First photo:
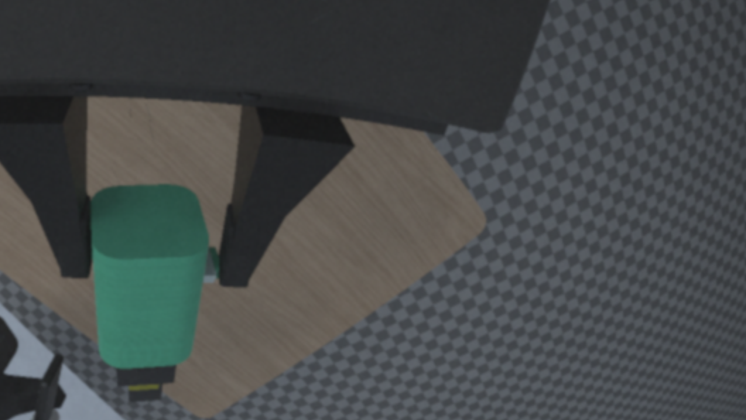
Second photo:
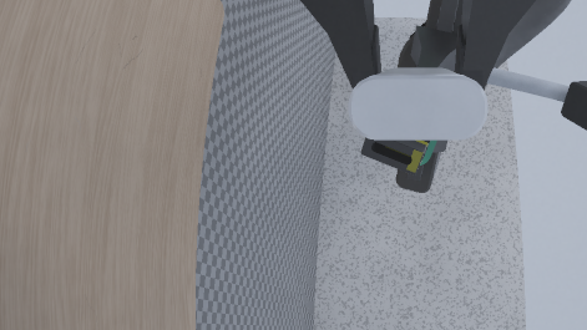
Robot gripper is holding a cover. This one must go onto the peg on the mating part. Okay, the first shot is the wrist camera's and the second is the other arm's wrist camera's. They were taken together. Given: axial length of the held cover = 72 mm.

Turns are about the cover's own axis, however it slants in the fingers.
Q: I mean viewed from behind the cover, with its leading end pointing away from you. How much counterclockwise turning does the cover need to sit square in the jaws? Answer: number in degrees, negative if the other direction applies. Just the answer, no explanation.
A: -8

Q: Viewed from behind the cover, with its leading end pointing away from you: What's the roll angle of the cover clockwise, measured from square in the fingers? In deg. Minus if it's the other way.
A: -8

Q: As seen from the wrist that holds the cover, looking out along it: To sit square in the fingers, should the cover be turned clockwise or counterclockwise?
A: clockwise

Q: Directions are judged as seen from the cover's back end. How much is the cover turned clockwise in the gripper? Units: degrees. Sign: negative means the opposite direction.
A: -8
